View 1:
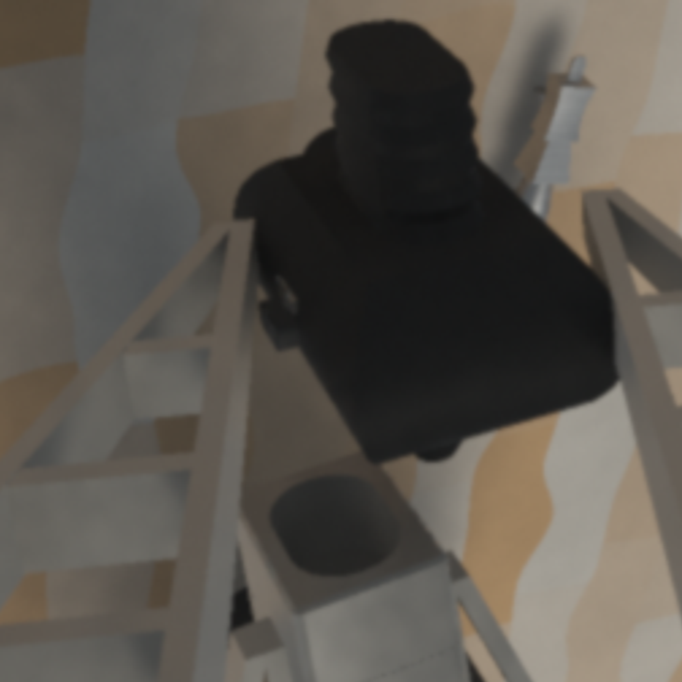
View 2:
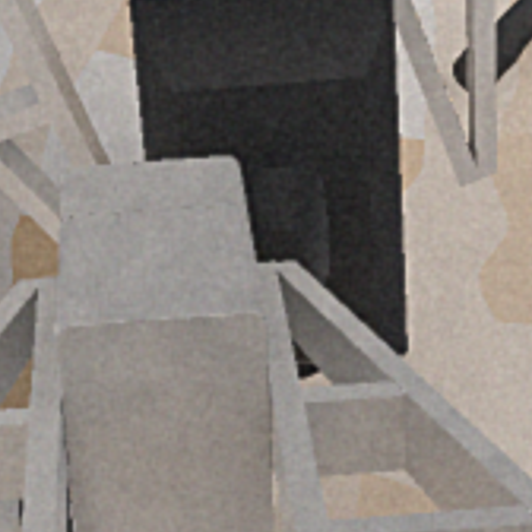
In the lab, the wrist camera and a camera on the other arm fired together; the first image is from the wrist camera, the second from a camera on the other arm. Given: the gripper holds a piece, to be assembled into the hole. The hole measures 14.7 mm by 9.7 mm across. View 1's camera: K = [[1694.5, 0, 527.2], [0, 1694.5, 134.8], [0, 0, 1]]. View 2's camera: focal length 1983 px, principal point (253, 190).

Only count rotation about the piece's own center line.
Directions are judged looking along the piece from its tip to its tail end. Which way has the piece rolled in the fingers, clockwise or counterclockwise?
Clockwise
